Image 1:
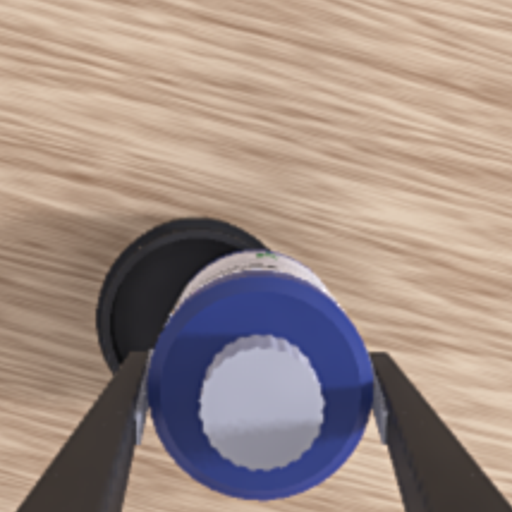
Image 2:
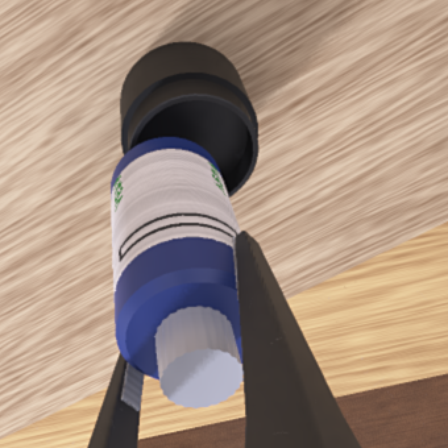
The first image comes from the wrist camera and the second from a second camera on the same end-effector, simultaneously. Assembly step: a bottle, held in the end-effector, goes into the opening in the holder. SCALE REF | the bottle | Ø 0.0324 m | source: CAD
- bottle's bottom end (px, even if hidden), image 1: (255, 330)
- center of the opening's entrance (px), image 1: (197, 325)
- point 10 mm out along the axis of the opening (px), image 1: (197, 331)
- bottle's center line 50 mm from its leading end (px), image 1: (259, 374)
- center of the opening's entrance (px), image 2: (194, 155)
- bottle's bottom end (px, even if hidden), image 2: (165, 184)
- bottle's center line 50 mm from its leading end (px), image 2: (185, 292)
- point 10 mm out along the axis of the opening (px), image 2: (198, 173)
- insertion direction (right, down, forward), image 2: [-0.10, -0.58, 0.81]
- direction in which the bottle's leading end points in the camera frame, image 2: [-0.12, -0.54, 0.83]
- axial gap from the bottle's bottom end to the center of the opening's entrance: 2 mm
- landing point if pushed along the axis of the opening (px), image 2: (165, 179)
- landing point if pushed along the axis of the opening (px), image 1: (254, 328)
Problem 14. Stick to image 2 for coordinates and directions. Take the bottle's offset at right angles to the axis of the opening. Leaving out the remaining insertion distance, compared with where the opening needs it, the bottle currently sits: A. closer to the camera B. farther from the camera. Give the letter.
B
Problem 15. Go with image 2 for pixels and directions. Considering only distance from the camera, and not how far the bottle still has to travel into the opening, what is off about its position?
It is too far from the camera
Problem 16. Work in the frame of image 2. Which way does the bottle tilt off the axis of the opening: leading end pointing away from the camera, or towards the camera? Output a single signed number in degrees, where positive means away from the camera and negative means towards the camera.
2
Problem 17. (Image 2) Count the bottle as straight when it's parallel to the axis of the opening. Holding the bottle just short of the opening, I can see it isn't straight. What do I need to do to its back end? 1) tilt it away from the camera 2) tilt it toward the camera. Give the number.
1
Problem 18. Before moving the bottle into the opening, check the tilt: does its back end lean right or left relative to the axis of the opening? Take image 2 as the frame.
right
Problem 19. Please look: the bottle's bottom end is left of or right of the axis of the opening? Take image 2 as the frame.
left
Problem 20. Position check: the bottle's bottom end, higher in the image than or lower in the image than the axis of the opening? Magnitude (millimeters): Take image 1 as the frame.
lower, 1 mm
